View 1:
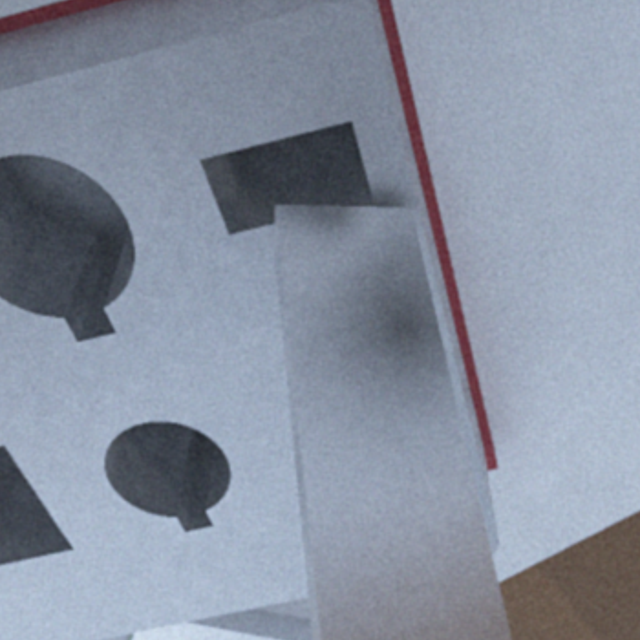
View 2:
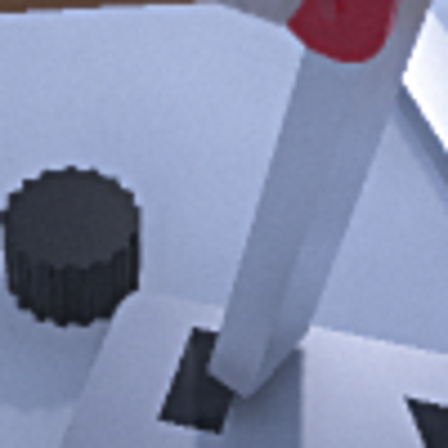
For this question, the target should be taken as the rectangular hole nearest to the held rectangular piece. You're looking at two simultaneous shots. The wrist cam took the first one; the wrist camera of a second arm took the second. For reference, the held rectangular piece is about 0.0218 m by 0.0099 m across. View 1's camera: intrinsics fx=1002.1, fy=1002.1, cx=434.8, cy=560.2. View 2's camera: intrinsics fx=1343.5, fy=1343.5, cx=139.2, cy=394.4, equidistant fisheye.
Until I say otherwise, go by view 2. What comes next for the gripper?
Tilt the held rectangular piece's tail end 11° left, pivoting on its leading end. Roll it 19° counterclockwise, as seen from its tail end. Shift the held rectangular piece 10 mm left and 4 mm towards the camera. Then guide it straight in.

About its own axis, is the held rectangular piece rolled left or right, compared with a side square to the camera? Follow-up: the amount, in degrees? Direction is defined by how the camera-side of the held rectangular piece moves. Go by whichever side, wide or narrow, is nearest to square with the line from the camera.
left, 19°
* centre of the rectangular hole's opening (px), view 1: (288, 180)
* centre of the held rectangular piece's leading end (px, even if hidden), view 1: (341, 229)
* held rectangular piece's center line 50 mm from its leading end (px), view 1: (379, 457)
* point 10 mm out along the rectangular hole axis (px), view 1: (285, 207)
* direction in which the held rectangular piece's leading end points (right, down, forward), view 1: [-0.15, -0.81, 0.57]
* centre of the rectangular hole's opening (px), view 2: (206, 379)
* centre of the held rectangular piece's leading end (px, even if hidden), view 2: (256, 356)
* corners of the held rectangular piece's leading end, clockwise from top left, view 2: (266, 317), (299, 338), (245, 397), (212, 374)
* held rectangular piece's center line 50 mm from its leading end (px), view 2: (315, 184)
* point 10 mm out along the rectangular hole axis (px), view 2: (205, 348)
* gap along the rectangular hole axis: 3 mm
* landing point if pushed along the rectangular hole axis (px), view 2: (256, 364)
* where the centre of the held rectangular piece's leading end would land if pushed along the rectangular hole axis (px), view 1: (341, 221)

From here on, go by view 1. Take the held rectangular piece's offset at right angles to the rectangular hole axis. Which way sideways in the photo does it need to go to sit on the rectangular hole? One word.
left

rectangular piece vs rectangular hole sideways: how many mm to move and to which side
9 mm, left

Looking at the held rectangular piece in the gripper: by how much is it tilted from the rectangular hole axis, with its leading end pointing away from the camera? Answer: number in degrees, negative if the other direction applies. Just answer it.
-10

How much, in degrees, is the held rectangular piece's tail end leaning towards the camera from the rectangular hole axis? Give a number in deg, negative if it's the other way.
-10
